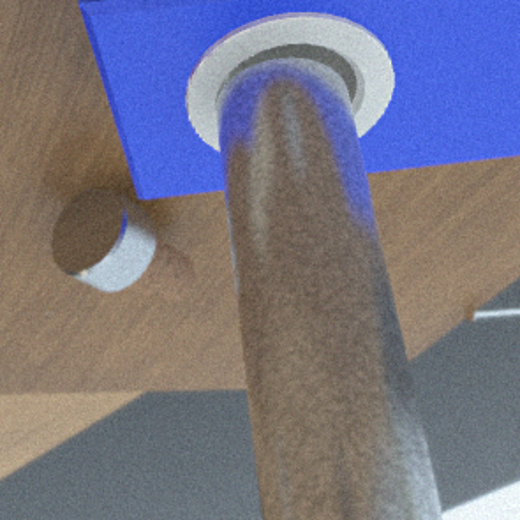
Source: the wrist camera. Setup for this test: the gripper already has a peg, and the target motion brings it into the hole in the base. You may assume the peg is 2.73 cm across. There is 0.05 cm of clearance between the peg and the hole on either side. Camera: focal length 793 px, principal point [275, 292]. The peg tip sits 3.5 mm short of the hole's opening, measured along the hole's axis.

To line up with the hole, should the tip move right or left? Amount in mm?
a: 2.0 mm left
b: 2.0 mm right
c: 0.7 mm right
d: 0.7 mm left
b
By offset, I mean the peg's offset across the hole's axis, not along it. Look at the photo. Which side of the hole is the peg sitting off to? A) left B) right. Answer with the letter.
A
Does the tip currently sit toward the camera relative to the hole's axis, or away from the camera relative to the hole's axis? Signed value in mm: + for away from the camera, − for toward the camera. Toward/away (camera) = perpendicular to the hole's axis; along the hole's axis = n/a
-2.4
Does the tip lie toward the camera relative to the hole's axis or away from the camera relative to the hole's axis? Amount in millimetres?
Toward, 2.4 mm
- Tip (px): [282, 107]
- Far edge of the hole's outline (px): [297, 142]
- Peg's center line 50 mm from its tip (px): [319, 327]
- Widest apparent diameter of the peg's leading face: 134 px
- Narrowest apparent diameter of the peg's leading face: 91 px
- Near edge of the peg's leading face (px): [273, 59]
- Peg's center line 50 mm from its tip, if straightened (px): [319, 327]
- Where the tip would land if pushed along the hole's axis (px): [280, 94]
